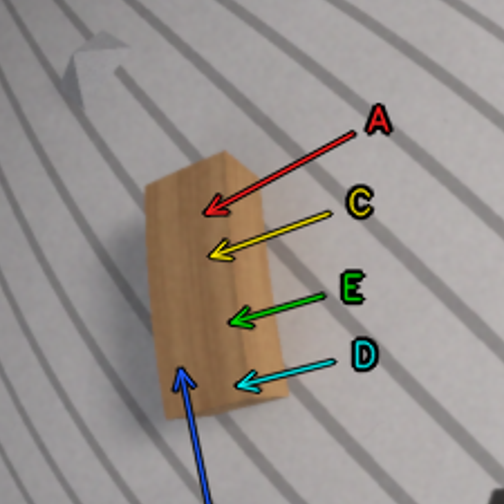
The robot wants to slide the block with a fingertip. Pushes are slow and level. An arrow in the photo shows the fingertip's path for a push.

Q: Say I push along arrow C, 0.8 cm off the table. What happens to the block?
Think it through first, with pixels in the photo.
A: The push goes from [329, 213] to [211, 256].
In the photo, it goes mostly left.
The center of mass is at [210, 288]. Projected to the push's height, it's at [221, 291].
The push's line passes above the center of mass.
Pushing left, above the center of mass, turns it counterclockwise.
Answer: It slides, and turns counterclockwise by about 25° (seen from above).
